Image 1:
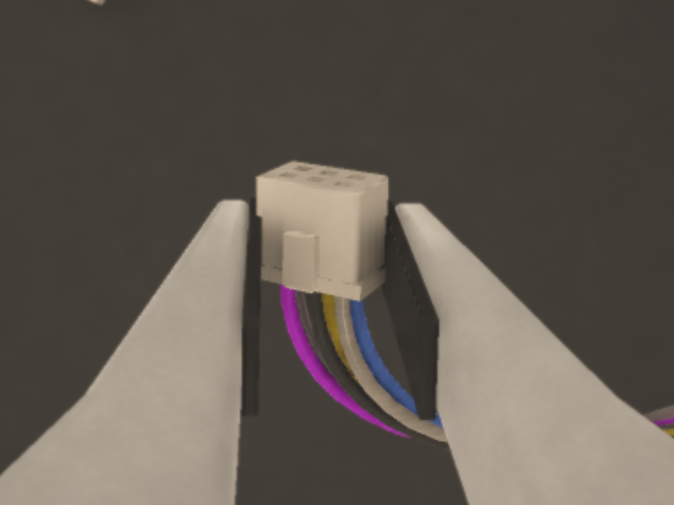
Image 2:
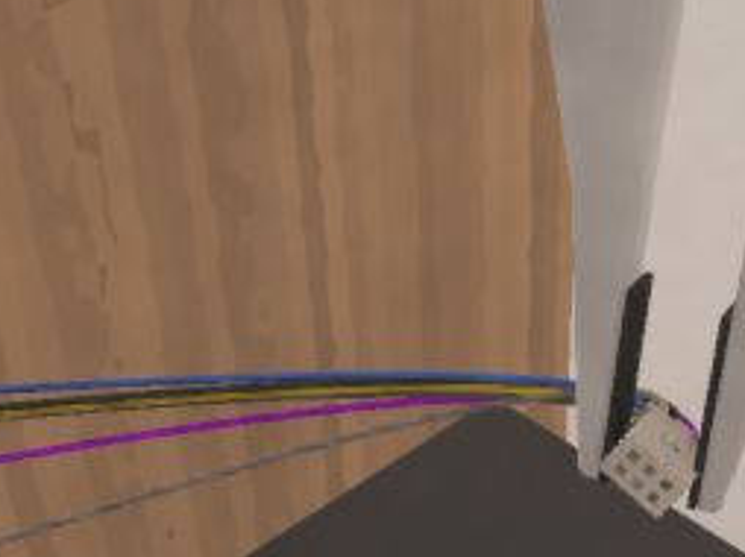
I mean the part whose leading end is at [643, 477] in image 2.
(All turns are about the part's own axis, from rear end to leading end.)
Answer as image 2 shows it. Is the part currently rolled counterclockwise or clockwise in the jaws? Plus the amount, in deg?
Clockwise, 29 deg
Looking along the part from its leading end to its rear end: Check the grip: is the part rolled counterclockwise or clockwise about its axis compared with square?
Clockwise
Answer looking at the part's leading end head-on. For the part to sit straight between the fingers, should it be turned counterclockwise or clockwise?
Counterclockwise
